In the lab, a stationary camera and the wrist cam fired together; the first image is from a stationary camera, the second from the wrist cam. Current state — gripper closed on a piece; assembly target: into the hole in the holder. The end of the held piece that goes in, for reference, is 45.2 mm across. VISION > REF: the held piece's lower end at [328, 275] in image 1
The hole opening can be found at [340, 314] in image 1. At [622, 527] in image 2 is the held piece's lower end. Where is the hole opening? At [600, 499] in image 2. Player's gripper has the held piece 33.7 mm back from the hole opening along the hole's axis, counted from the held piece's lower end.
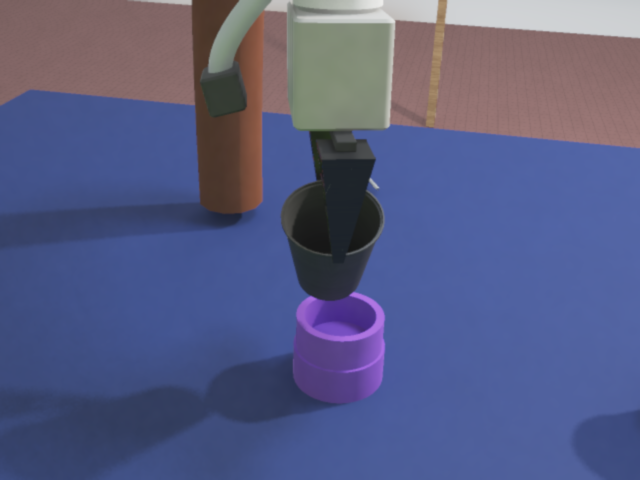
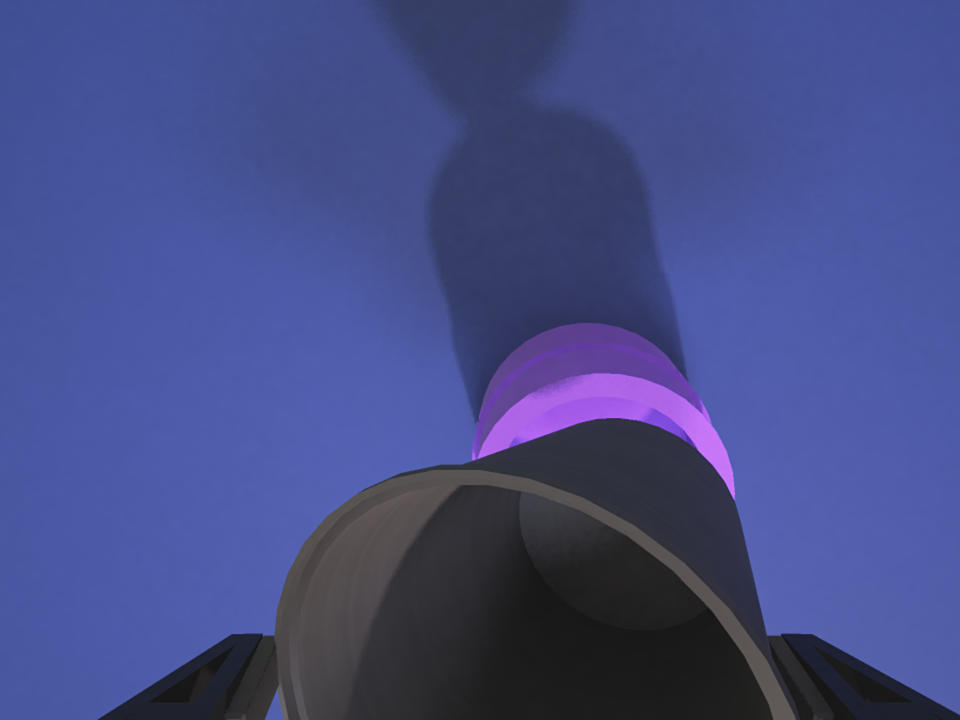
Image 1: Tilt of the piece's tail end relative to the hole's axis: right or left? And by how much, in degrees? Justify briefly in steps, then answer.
Leading end at [328, 275]
20 mm back along its center line: [330, 257]
If it were straight, that would be at [329, 251]
The difference has a component of 0.6 px right
At about 1.43 px/mm, that's 0.6 / 1.43 = 0.4 mm
Its tail end leans asin(0.4 / 20) = 1° that way, so its leading end points left
=> 1 deg right
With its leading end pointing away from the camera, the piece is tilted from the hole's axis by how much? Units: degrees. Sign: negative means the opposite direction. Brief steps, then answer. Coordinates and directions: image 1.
If it were straight, the piece would be seen about 58° from end-on
It's seen about 38° from end-on
Its tail end leans 58 - 38 = 20° towards the camera, so its leading end points away from the camera
=> 20
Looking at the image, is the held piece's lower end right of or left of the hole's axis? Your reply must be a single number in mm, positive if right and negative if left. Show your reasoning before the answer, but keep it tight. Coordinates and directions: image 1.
Leading end at [328, 275], hole at [340, 314]
Gap along the axis ≈ 33.7 mm
Pushed straight in, it lands at [327, 314]
Its miss has a component of 13.0 px left
Scale that way ≈ 1.35 px/mm
Offset = 13.0 / 1.35 = 9.6 mm
=> -9.6
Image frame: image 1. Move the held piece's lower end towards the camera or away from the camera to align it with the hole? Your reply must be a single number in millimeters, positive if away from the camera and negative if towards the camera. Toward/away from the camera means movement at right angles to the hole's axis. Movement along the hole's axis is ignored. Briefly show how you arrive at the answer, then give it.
Image 1: leading end at [328, 275], hole at [340, 314]
Image 2: leading end at [622, 527], hole at [600, 499]
Let g be the gap along the axis, d the offset away from image 1's camera, and s the offset to the right in image 1
s ≈ -9.6 mm
In image 1 it looks 27.4 mm out along the axis: 0.82 g + 0.57 d + 0.01 s = 27.4
In image 2 it looks 3.0 mm across the axis (right is positive): 0.94 d - 0.35 s = 3.0
Solving: g = 33.8 mm, d = -0.4 mm
=> 0.4
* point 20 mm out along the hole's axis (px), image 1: [341, 291]
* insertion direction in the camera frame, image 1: [-0.03, 0.87, 0.49]
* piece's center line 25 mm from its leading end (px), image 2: [587, 587]
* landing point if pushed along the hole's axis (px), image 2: [605, 463]
